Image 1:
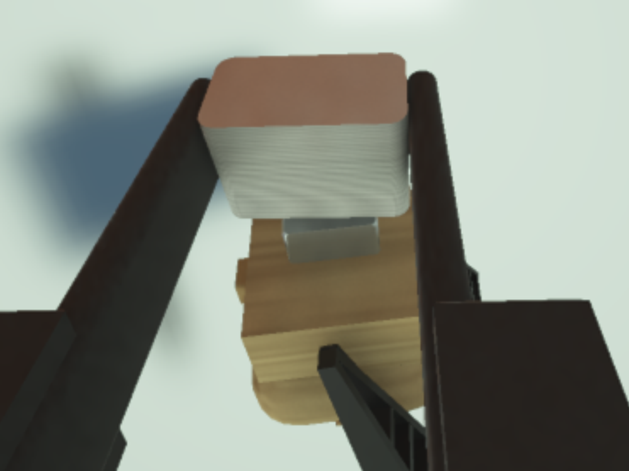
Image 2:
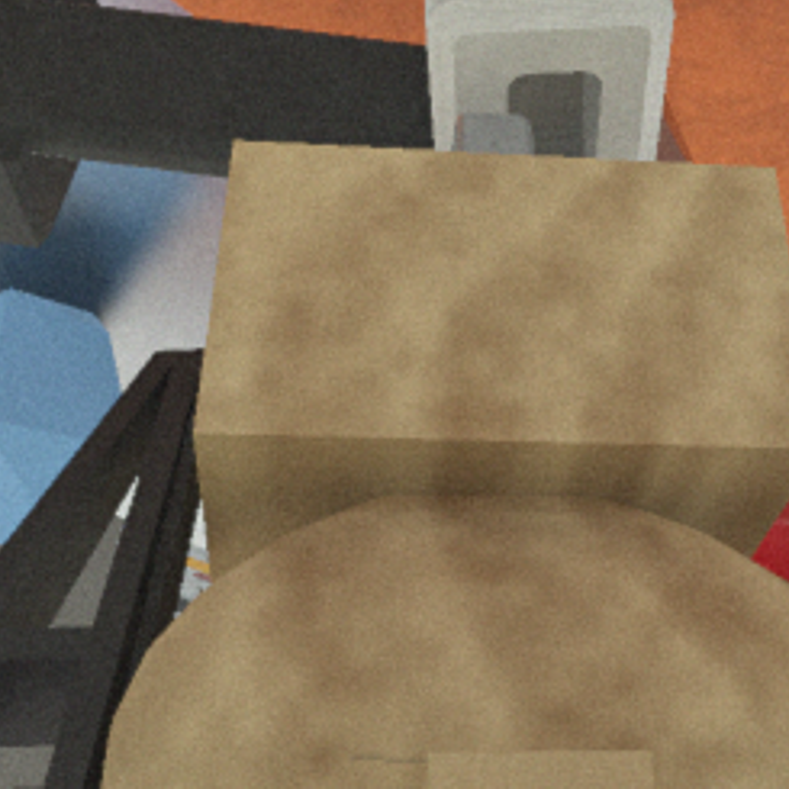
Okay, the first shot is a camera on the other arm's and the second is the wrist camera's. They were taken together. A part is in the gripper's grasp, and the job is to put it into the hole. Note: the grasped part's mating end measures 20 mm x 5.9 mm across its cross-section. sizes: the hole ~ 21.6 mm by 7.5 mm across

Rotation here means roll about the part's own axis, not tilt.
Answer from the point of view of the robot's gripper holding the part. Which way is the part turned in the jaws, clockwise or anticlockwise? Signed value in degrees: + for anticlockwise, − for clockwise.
-6.7
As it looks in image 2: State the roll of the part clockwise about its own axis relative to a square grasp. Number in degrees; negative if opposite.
6.7
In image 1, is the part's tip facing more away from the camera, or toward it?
Toward
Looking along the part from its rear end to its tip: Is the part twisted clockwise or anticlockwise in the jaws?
Clockwise
